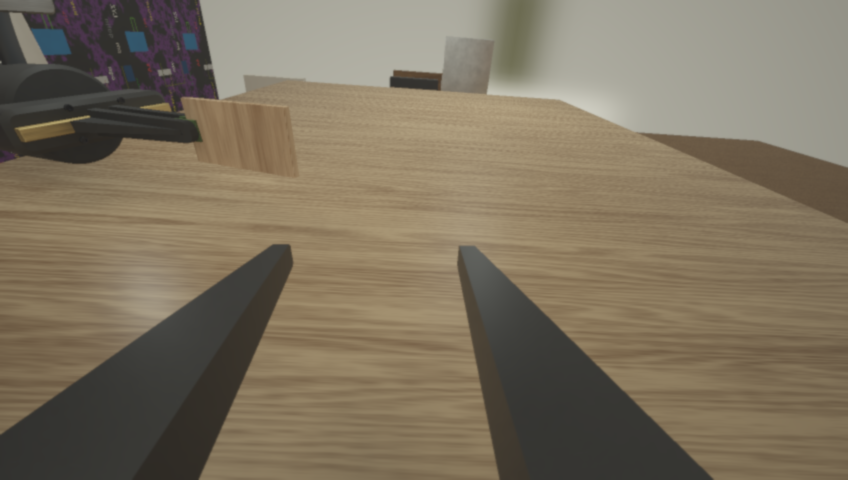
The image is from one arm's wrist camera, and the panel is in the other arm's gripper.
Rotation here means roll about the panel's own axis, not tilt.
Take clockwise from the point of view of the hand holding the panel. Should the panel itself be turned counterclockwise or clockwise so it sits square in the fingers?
clockwise
